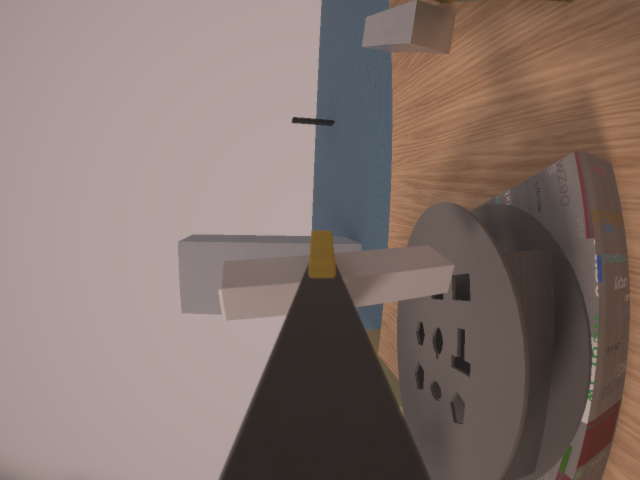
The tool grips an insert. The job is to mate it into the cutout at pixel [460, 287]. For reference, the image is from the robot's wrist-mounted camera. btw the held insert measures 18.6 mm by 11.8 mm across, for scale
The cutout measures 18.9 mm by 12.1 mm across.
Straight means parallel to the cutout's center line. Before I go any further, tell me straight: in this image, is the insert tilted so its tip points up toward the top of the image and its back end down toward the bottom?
Yes

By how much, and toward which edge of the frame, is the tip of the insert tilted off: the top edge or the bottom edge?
5° toward the top edge

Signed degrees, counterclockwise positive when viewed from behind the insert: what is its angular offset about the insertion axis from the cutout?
-32

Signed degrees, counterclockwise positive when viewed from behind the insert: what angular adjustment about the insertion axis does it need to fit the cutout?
+32

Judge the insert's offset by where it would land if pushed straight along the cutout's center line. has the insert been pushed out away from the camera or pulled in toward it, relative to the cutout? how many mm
pulled in toward the camera, 13.3 mm

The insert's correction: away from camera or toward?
Away from the camera.

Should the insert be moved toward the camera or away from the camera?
away from the camera

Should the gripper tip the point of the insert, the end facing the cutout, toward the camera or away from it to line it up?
Toward the camera

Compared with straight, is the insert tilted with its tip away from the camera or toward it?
It's tilted with its tip away from the camera.

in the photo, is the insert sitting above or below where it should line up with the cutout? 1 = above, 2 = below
1
